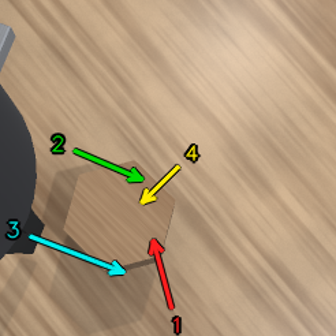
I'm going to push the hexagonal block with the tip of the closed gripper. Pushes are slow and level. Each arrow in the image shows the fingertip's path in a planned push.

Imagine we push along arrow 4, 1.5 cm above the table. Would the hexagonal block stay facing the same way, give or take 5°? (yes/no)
yes
